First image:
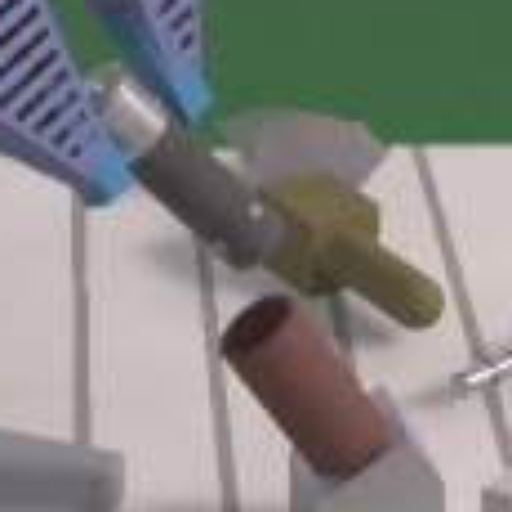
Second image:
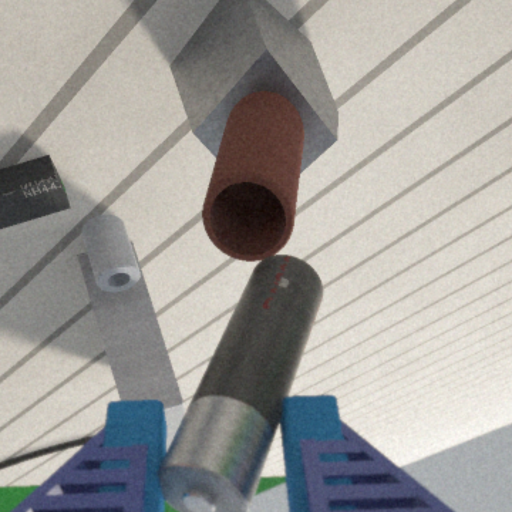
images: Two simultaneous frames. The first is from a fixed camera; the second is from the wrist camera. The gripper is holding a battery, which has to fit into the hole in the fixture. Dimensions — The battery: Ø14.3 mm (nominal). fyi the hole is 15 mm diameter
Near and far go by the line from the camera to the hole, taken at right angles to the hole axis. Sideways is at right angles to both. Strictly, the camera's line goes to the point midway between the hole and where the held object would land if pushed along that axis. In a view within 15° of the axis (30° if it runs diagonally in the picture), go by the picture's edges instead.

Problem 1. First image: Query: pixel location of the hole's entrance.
(255, 325)
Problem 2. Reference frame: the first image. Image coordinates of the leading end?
(255, 242)
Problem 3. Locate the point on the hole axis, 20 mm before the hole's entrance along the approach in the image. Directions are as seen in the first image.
(200, 254)
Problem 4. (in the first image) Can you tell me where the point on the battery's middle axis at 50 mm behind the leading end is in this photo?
(93, 91)
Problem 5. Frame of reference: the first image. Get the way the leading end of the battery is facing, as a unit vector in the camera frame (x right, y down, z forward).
[0.61, 0.62, 0.49]
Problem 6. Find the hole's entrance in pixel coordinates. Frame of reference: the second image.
(247, 220)
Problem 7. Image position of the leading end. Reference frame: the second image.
(286, 288)
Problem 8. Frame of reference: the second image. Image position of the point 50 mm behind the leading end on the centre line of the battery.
(200, 498)
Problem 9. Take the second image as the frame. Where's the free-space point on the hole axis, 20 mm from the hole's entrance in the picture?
(235, 283)
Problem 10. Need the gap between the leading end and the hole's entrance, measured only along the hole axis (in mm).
14 mm
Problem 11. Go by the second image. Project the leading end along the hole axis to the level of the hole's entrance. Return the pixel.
(291, 246)
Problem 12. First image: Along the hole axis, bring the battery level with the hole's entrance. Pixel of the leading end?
(292, 290)
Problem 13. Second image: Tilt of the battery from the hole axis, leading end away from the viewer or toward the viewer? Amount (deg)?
toward, 1 degree
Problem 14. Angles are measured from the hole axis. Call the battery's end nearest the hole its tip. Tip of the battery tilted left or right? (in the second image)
Right
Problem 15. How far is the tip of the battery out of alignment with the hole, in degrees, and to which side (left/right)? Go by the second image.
10 degrees, right
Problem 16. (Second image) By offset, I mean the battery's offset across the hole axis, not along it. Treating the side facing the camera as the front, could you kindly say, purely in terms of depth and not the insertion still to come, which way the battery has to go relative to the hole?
Toward the front
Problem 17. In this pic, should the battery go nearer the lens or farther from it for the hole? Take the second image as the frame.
Nearer
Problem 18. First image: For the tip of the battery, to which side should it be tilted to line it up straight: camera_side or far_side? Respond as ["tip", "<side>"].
["tip", "camera_side"]
